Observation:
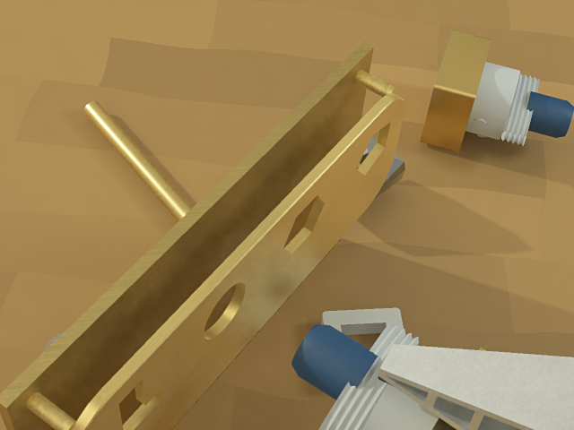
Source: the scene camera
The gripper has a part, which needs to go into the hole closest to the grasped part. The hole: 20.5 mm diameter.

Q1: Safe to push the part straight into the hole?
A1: Not yet. Tilt the part's rear end 4.8° to the near side, pivoting on its tip. Shift the part 4.7 mm toward the bottom of the picture and 2.4 mm to the near side. Then slide it straight in.
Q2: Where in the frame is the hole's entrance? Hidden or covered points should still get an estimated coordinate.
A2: (225, 310)
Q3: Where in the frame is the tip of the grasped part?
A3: (304, 344)
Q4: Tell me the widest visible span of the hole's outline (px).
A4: 67 px
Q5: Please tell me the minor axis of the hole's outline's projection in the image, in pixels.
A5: 21 px
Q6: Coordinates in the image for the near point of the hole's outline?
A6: (215, 305)
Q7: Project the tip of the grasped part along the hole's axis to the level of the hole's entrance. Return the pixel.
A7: (235, 299)
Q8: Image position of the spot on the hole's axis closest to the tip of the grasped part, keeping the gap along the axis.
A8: (294, 357)
